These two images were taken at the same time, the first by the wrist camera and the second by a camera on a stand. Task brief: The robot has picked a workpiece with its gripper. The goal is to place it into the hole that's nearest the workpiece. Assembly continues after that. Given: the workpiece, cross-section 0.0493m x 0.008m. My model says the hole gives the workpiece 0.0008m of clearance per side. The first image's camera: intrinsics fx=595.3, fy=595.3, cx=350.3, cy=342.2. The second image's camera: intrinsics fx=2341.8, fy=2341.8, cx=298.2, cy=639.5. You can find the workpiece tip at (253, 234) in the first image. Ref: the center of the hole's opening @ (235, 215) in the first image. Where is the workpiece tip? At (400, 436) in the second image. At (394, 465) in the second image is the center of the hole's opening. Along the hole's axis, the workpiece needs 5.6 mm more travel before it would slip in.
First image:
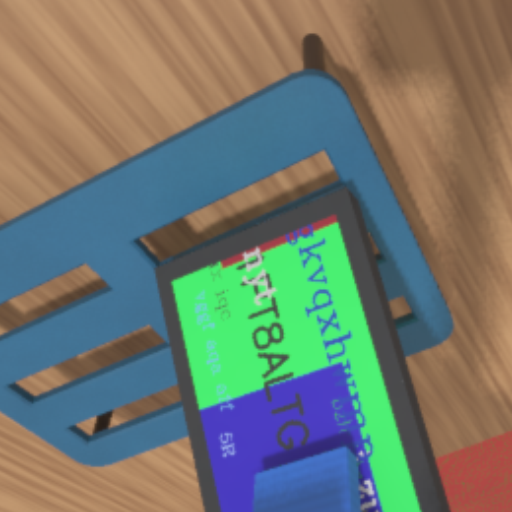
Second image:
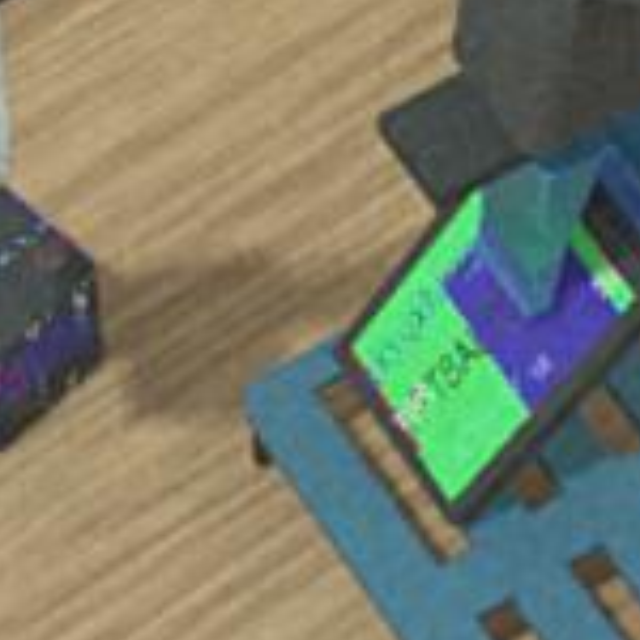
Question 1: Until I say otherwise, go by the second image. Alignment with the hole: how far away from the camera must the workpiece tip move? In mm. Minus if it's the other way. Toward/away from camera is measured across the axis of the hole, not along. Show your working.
The second image: tip at (400, 436), hole at (394, 465)
The first image: tip at (253, 234), hole at (235, 215)
Let g be the gap along the axis, d the offset away from the second image's camera, and s the offset to the right in the second image
s ≈ 0.5 mm
In the second image it looks 6.4 mm out along the axis: 0.44 g + 0.9 d = 6.4
In the first image it looks 3.7 mm out along the axis: 0.56 g + 0.04 d + 0.83 s = 3.7
Solving: g = 5.6 mm, d = 4.4 mm
Final answer: -4.4
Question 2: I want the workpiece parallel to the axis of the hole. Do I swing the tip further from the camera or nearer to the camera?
further
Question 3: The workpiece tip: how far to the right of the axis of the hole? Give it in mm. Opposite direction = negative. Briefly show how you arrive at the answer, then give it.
Tip at (400, 436), hole at (394, 465)
Gap along the axis ≈ 5.6 mm
Pushed straight in, it lands at (398, 447)
Its miss has a component of 2.1 px to the right
Scale that way ≈ 4.51 px/mm
Offset = 2.1 / 4.51 = 0.5 mm
Final answer: +0.5
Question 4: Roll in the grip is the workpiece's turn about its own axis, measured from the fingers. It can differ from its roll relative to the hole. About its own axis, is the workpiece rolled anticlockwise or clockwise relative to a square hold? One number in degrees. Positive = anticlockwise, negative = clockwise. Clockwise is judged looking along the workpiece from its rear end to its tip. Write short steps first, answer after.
Across its tip, its midline runs from (340, 350) to (461, 525)
Square in the fingers, that would run from (339, 350) to (462, 524)
So it's rolled about 1° clockwise
Final answer: -1
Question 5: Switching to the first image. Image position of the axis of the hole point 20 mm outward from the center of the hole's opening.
(230, 269)
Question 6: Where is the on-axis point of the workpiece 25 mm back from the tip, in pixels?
(279, 337)
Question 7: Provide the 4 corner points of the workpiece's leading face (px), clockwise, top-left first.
(153, 267), (346, 186), (358, 199), (174, 275)
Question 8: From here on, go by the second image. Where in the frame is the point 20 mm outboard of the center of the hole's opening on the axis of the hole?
(399, 424)
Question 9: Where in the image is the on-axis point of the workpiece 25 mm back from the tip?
(460, 365)
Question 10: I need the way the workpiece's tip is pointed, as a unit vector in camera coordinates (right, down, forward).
[-0.49, 0.55, 0.68]
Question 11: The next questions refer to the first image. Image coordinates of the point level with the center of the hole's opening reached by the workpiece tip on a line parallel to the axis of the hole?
(254, 220)
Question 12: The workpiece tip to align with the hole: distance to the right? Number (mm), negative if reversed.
-4.4
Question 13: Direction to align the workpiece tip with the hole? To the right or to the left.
left
